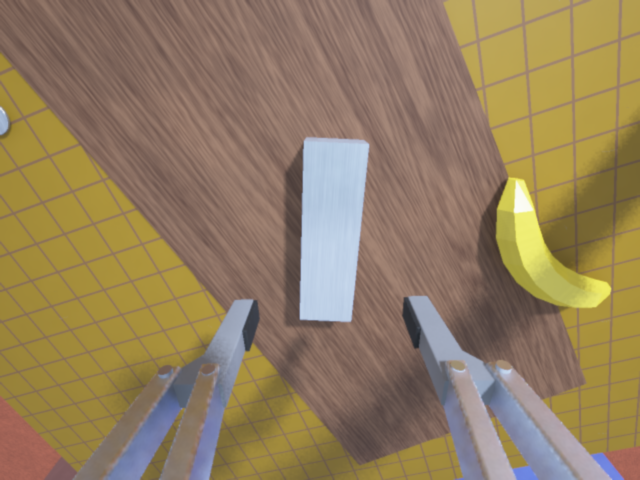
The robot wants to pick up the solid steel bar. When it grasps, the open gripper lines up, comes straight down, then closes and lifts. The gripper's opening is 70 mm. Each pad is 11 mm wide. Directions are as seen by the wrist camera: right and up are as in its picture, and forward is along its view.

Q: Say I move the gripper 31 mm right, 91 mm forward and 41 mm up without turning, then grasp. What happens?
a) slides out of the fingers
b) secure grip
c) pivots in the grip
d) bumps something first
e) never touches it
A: d
